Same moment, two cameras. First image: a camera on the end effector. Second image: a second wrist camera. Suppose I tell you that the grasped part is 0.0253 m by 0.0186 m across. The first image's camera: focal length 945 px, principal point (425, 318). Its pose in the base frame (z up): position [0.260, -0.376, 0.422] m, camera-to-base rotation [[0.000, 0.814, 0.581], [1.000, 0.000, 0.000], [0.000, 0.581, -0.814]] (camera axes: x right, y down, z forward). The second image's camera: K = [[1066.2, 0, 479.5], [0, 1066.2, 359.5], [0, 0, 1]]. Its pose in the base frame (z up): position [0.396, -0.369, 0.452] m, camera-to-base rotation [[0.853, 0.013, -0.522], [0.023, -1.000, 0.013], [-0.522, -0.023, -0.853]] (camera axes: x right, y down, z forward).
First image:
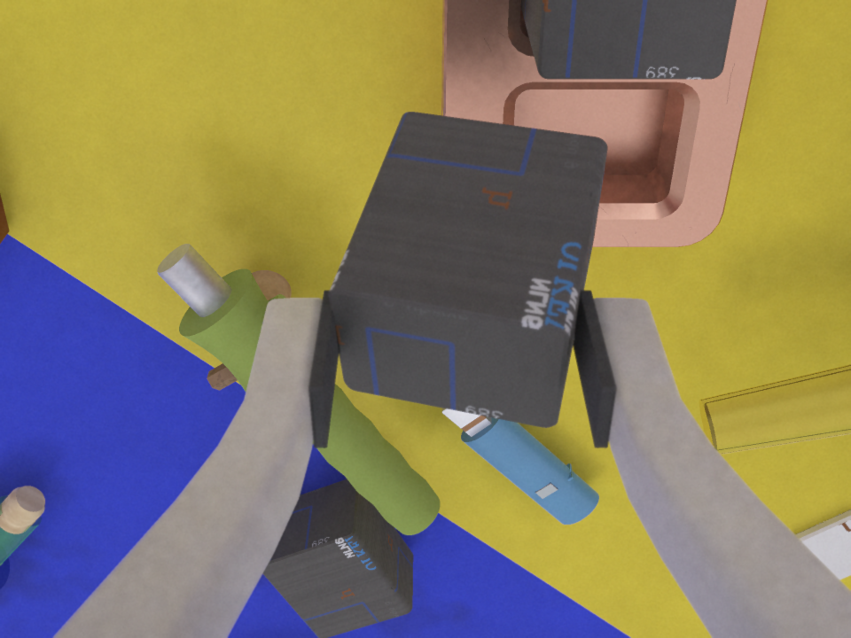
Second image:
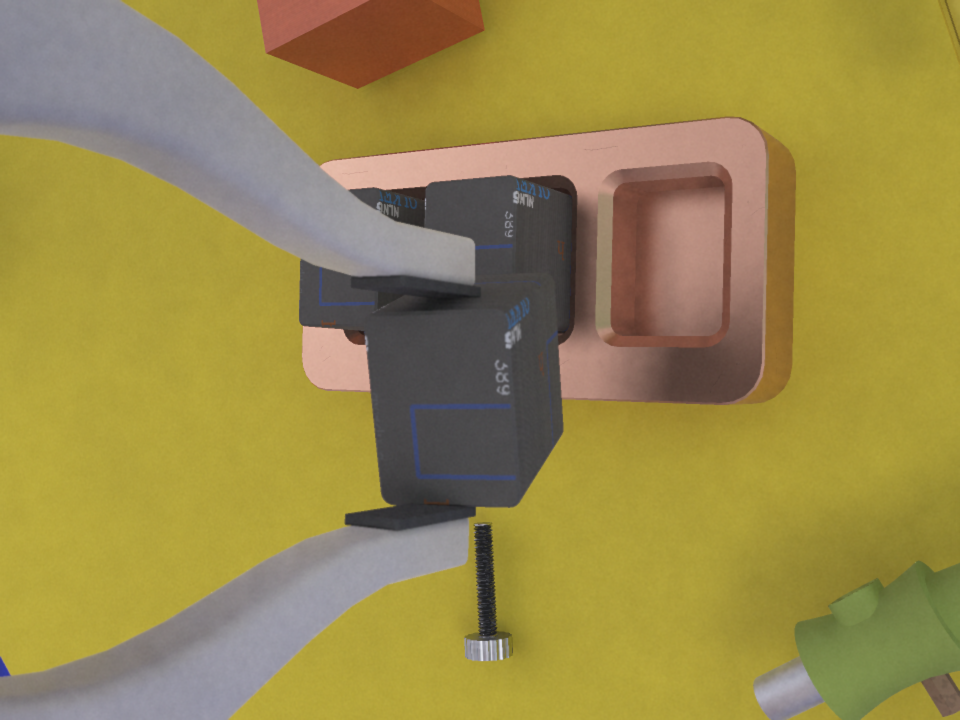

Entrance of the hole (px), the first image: (596, 153)
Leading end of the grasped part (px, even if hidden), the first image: (501, 179)
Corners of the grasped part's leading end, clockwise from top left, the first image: (404, 110), (605, 138), (590, 242), (411, 213)
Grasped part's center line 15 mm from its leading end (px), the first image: (475, 264)
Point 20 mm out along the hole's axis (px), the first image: (616, 213)
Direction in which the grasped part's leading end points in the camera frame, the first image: [0.25, -0.76, 0.60]
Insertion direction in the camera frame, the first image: [0.00, -0.58, 0.81]
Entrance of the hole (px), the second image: (661, 256)
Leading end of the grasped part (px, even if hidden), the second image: (498, 357)
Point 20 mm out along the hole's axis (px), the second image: (613, 242)
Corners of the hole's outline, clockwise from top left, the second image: (608, 181), (721, 172), (717, 335), (605, 335)
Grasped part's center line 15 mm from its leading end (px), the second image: (472, 382)
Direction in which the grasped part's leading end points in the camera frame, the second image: [0.26, -0.23, 0.94]
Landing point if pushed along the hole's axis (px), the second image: (593, 362)
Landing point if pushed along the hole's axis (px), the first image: (487, 81)
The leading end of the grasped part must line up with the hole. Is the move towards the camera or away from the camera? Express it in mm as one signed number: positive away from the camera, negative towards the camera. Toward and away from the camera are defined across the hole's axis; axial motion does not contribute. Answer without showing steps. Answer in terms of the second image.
-9
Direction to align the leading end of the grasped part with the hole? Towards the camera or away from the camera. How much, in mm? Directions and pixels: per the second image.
9 mm towards
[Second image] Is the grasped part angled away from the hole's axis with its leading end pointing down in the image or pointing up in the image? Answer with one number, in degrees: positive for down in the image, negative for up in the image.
-12
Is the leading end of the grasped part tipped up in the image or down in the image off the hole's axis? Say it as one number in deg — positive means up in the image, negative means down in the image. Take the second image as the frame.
12
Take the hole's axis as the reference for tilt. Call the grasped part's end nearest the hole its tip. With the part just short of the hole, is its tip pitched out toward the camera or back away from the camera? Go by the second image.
Back away from the camera
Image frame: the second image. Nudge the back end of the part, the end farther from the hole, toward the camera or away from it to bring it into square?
Away from it
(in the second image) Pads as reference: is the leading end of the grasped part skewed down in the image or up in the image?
Up
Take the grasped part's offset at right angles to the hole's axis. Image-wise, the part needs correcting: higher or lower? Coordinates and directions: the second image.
Higher
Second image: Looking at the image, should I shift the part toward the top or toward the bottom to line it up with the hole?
Shift it toward the top of the image.
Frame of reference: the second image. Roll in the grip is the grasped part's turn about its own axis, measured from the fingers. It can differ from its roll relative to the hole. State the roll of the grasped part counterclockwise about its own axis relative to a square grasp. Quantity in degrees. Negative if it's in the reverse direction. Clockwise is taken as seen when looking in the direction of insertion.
2
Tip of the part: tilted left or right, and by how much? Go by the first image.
Right by 18°
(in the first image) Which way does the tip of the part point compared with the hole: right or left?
Right
